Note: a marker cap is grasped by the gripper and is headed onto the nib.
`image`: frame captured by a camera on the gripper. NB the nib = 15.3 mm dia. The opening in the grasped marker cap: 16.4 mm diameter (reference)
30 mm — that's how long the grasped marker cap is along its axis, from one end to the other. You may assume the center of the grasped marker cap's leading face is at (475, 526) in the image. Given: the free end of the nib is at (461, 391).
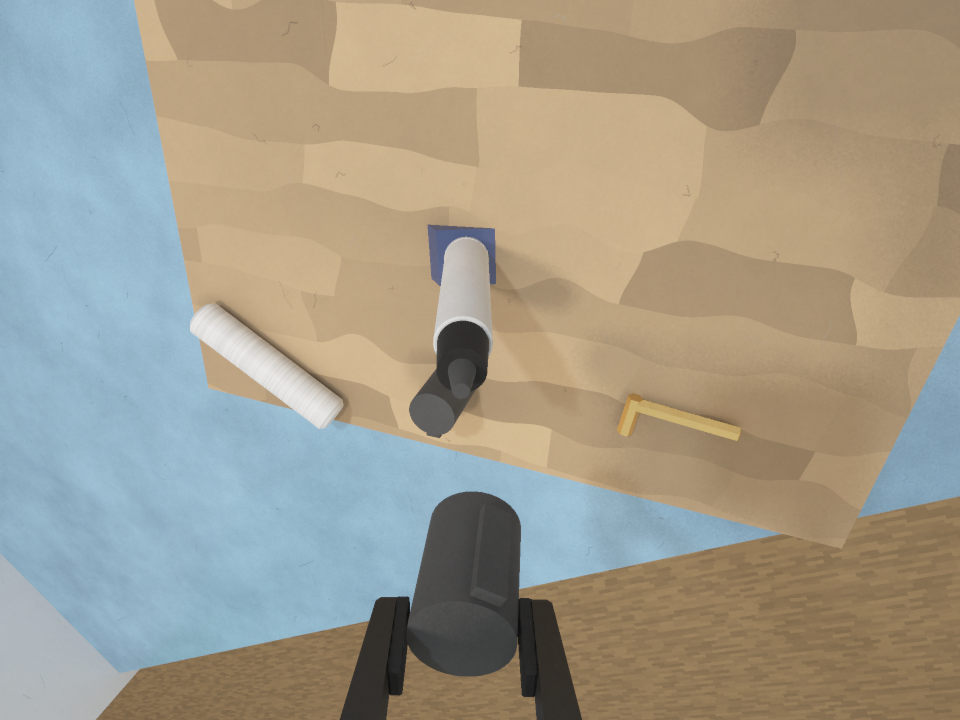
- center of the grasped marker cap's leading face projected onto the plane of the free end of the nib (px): (475, 447)
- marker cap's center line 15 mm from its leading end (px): (469, 578)
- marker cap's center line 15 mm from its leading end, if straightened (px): (475, 578)
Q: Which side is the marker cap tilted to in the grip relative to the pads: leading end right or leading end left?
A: right
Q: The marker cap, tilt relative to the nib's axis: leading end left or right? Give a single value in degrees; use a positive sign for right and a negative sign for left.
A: 5
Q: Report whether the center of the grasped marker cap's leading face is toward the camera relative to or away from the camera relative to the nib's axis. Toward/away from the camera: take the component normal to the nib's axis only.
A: away
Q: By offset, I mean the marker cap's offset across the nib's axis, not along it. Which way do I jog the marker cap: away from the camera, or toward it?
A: toward
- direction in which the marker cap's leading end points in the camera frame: [0.09, -0.47, 0.88]
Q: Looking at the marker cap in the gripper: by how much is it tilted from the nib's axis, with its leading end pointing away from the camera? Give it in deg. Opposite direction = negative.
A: 0
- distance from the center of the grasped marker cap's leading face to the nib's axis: 17.7 mm
